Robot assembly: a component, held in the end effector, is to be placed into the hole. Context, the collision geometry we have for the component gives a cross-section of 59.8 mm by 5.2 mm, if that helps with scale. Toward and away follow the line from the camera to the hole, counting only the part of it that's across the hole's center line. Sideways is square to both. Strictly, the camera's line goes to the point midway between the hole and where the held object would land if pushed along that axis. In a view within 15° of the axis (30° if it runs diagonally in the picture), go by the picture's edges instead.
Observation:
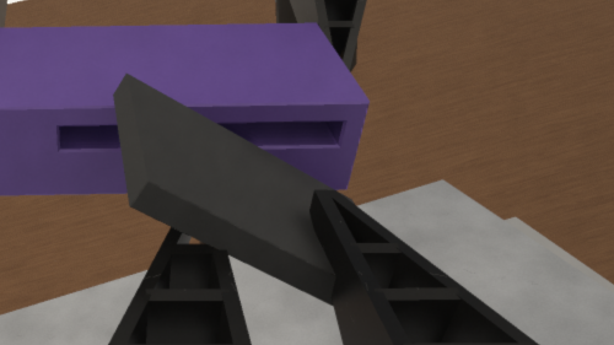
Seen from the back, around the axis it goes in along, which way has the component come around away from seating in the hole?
Clockwise
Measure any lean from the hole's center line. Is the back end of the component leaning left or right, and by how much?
Right, 3°
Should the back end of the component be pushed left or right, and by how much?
Left, 3°
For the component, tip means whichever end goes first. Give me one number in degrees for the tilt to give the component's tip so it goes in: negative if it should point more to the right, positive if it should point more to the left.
-3°
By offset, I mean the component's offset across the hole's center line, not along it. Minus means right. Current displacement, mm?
-7.0 mm
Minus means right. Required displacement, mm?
7.0 mm
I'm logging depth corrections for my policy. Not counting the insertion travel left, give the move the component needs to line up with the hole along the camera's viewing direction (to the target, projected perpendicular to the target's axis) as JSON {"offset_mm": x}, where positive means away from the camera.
{"offset_mm": -5.2}
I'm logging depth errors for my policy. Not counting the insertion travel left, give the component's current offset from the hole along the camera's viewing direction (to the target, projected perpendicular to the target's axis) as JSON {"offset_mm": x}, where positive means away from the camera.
{"offset_mm": 5.2}
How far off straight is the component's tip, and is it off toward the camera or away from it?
4°, away from the camera
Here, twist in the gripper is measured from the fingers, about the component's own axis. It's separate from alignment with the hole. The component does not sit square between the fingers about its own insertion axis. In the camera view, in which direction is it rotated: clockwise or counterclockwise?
Clockwise
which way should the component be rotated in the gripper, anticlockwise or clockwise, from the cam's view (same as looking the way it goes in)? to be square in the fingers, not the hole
anticlockwise
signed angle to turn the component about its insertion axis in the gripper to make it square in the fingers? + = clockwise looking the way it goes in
-31°
